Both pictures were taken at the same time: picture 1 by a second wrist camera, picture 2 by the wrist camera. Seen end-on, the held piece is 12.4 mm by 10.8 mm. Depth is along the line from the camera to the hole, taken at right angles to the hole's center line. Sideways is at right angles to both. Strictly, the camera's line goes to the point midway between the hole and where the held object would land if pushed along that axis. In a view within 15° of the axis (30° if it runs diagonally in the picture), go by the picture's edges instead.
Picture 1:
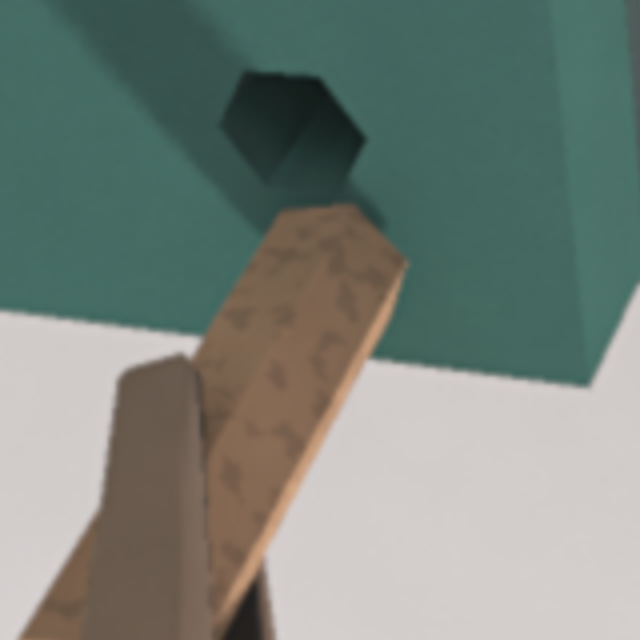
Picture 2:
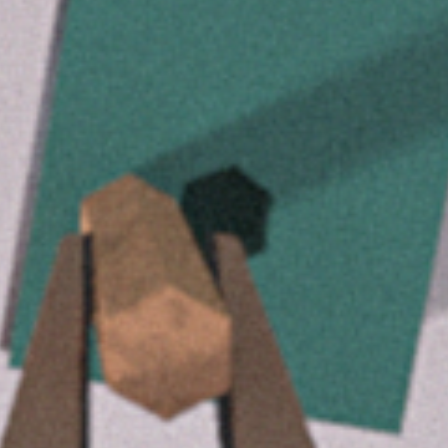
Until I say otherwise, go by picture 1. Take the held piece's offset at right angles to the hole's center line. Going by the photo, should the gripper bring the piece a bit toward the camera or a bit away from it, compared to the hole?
A bit toward the camera, 8 mm.
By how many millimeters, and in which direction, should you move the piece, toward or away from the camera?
8 mm toward the camera
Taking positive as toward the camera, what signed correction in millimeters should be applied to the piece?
+8 mm
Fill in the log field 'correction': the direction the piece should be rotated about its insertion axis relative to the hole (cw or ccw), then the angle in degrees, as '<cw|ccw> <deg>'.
cw 9.3
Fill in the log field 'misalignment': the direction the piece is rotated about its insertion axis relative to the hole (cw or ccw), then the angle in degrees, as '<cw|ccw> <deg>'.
ccw 9.3
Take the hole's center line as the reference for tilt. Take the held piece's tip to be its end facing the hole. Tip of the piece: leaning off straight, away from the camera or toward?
Away
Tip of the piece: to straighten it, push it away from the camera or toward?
Toward
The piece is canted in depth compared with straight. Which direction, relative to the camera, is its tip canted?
Away from the camera
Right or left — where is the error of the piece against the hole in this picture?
Right
